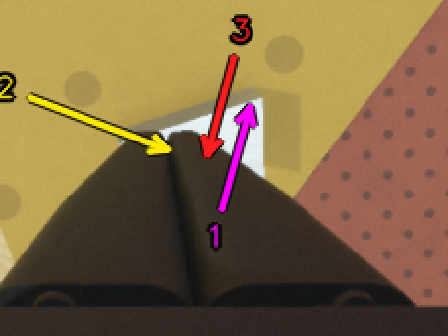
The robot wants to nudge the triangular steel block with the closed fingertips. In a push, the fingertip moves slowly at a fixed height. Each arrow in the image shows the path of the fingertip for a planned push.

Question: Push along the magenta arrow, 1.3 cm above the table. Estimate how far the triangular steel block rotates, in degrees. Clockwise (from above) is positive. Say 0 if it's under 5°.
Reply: -58
